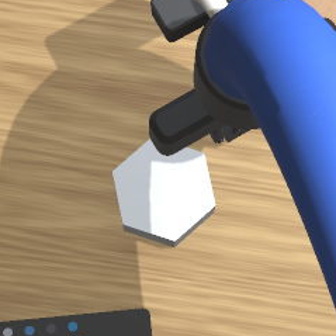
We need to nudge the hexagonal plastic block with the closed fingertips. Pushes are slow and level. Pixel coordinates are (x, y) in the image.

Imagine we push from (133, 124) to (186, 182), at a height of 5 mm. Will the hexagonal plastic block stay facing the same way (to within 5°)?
No.
